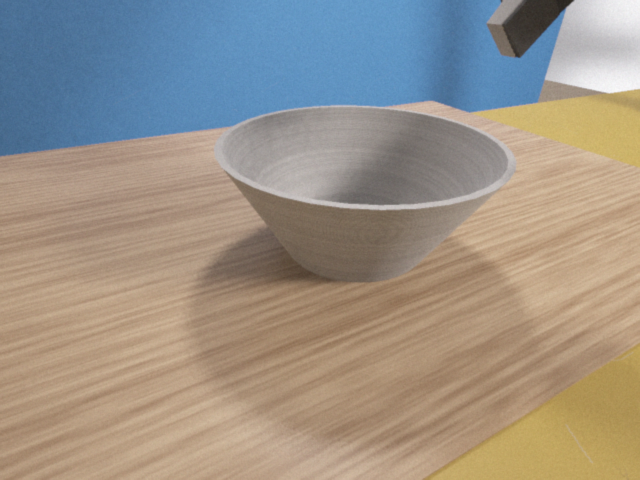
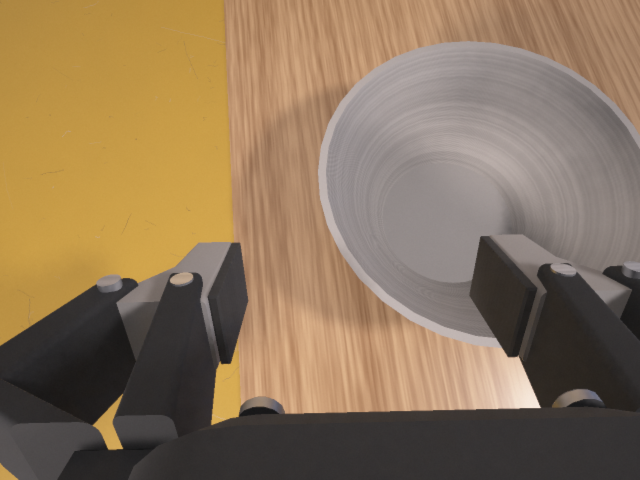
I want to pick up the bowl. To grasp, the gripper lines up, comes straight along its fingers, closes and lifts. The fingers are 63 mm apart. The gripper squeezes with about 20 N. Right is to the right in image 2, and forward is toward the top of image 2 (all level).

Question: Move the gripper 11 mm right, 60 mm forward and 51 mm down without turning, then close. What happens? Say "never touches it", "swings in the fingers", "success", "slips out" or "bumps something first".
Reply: swings in the fingers

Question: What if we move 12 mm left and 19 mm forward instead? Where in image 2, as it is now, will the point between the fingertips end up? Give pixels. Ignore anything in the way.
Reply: [315, 205]

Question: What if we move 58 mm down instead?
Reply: [347, 301]
